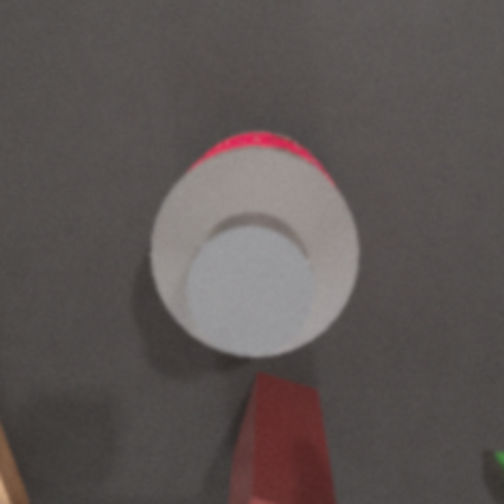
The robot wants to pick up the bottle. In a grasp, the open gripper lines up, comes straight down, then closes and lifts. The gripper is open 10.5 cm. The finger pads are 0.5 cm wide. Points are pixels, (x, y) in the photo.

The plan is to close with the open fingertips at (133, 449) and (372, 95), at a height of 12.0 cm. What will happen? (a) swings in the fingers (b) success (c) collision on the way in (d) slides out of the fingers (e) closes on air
b
